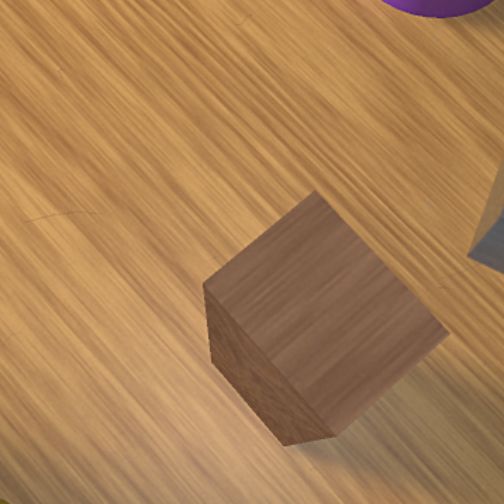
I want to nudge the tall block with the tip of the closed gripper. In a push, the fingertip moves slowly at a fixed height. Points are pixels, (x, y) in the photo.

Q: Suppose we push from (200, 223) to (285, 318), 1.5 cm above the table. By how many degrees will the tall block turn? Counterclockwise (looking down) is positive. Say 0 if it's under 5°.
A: -24
